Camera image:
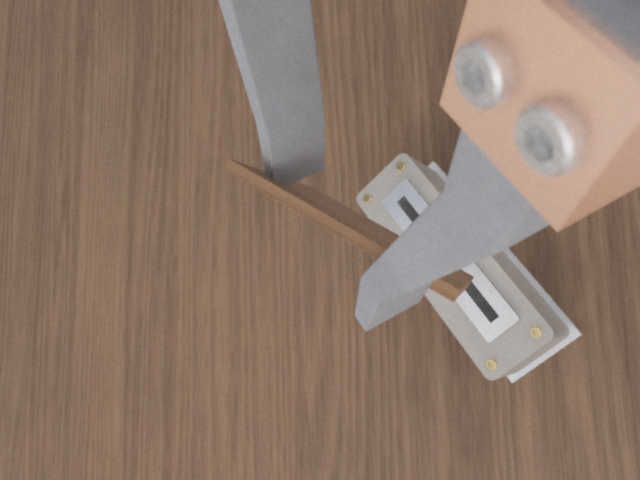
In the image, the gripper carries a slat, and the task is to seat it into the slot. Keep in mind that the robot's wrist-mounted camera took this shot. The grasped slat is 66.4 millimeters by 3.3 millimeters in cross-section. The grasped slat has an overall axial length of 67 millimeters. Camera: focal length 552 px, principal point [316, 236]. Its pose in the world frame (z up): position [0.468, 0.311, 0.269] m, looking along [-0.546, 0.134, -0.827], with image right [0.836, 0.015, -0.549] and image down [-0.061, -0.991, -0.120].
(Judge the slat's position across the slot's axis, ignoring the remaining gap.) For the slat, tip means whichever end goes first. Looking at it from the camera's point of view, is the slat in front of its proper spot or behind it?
behind
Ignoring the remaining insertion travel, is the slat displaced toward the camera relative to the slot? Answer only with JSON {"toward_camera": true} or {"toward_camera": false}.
{"toward_camera": false}
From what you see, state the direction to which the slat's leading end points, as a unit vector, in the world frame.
[-0.25, 0.11, -0.96]
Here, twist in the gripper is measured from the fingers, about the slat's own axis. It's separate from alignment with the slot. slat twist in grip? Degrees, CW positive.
-22°
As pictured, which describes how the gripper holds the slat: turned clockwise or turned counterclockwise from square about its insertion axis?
It's held turned counterclockwise from square.
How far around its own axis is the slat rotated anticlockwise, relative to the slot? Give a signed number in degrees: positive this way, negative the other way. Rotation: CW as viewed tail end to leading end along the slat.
21
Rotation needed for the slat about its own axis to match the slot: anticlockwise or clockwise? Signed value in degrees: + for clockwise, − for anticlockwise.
21
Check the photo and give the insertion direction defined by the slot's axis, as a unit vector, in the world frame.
[0.00, 0.00, -1.00]
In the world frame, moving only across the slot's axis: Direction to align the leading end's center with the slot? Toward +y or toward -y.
-y
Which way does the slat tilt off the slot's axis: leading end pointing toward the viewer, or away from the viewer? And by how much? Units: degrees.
16° away
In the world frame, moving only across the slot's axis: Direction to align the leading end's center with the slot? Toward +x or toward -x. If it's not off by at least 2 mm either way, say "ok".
+x
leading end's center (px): [387, 233]
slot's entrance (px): [444, 255]
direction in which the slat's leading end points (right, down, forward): [0.32, 0.03, 0.95]
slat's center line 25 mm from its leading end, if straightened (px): [352, 224]
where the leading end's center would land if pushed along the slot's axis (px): [439, 248]
